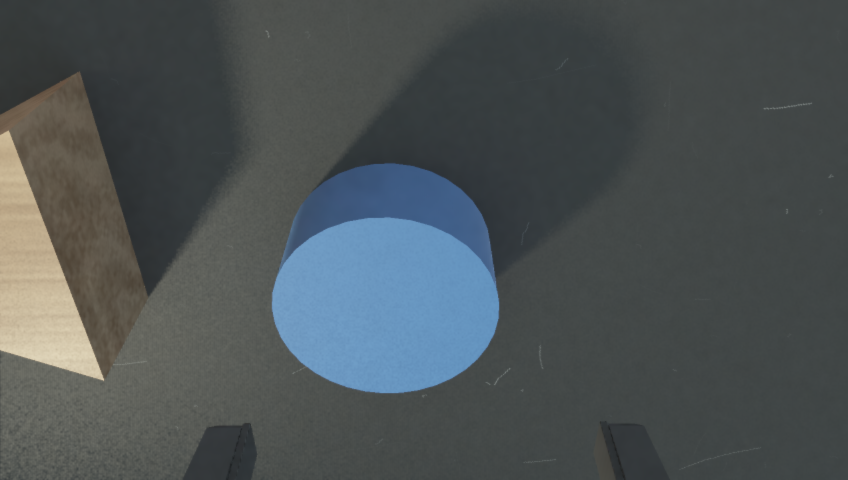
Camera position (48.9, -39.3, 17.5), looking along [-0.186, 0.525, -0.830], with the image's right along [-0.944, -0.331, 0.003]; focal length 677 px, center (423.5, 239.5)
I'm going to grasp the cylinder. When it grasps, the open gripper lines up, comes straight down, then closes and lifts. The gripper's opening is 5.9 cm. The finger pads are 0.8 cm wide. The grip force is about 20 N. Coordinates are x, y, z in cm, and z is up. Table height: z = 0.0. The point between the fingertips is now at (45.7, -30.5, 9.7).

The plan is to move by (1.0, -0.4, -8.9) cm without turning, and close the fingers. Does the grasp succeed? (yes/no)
no

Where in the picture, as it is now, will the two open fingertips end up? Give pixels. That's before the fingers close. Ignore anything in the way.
(287, 163) and (501, 161)
